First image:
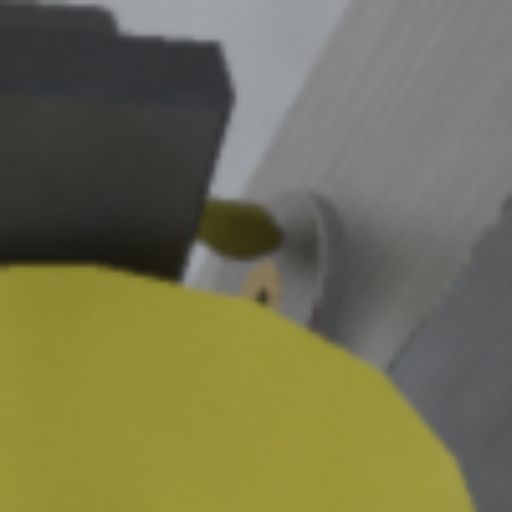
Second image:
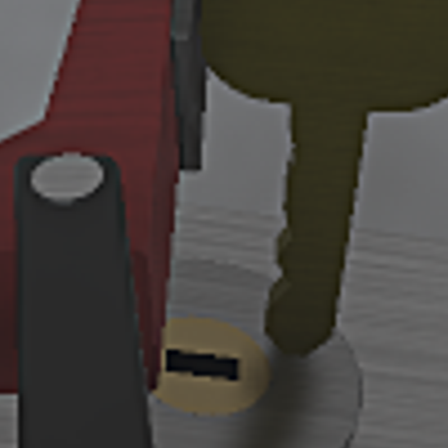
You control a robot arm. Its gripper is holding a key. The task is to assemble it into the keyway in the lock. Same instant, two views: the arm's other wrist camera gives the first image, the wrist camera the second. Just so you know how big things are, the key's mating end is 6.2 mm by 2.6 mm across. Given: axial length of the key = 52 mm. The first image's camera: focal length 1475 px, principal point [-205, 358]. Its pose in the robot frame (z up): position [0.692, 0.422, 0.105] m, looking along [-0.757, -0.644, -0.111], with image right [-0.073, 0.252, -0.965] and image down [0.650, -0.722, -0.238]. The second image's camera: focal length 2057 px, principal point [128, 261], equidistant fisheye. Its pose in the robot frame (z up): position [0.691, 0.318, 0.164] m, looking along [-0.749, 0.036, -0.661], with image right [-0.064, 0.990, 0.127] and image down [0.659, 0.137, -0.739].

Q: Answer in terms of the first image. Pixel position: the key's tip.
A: [279, 237]

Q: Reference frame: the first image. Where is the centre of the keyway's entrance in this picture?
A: [253, 314]

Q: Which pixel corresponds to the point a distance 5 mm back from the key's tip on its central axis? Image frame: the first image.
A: [236, 231]

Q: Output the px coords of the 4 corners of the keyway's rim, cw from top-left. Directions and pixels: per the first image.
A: [265, 284], [269, 300], [242, 344], [238, 328]

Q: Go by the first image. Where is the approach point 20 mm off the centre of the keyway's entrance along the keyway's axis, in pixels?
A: [84, 271]

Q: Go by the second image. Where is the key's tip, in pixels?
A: [295, 346]

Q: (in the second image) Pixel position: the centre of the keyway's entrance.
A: [202, 365]

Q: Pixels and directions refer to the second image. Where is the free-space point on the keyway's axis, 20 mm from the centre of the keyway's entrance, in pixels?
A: [239, 192]

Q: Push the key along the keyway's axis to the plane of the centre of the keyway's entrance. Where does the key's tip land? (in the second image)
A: [294, 348]

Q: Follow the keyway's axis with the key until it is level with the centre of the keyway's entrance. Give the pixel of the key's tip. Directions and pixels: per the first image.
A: [282, 238]

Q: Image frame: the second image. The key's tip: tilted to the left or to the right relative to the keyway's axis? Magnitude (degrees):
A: 4 deg right

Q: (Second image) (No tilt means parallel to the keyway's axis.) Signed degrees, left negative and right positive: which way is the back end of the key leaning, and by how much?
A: -4°

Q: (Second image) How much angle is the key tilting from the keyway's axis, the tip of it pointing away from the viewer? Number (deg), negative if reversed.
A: 6

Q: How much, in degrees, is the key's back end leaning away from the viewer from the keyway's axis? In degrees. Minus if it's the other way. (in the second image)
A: -6

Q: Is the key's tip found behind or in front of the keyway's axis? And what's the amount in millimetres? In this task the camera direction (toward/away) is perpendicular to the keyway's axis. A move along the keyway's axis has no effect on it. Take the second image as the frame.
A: 4.8 mm behind

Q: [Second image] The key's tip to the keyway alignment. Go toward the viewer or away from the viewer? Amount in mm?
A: 4.8 mm toward

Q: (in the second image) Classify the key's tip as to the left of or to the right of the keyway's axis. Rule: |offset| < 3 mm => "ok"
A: Right

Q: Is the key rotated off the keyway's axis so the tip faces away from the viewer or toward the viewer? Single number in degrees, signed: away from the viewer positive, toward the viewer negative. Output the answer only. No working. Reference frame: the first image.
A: 1
